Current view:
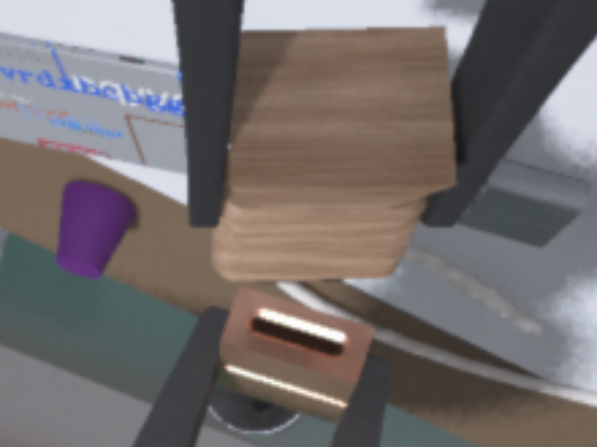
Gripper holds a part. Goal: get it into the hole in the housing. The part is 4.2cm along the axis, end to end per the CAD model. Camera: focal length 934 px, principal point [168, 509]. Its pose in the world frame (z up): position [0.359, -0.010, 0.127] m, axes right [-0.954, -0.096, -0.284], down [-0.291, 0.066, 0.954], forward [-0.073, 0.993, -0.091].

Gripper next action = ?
Twist the part 19° clockwise, as seen from its tail end. Shift the part 2 mm to the right and 6 mm toward the viewer. Then guide it straight in.

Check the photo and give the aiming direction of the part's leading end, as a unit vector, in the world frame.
[-0.16, 0.98, 0.09]

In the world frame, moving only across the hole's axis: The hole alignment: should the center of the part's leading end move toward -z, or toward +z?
+z

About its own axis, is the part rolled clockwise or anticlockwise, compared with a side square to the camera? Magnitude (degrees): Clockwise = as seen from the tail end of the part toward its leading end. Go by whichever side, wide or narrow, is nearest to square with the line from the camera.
Anticlockwise, 14°

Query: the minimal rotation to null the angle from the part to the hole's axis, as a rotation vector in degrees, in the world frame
[0, 0, 0]

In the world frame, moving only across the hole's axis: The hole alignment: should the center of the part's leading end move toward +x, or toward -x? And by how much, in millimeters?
-x, 2 mm

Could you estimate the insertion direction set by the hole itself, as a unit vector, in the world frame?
[-0.16, 0.98, 0.09]

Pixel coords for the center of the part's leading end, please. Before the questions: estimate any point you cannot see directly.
[298, 275]

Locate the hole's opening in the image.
[297, 334]

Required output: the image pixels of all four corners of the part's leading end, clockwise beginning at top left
[252, 269], [345, 267], [345, 281], [252, 282]

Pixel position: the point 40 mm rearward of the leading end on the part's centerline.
[336, 118]

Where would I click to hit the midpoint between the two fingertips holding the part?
[319, 193]

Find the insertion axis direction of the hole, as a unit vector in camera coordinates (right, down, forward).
[0.03, 0.20, 0.98]

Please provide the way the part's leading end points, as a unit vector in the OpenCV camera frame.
[0.03, 0.20, 0.98]

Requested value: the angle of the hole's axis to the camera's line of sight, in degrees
23°

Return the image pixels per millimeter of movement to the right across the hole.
6.2

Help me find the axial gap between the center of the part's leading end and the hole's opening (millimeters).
9 mm

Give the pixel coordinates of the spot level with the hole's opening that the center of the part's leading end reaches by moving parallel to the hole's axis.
[292, 300]

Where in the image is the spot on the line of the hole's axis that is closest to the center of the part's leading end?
[304, 311]
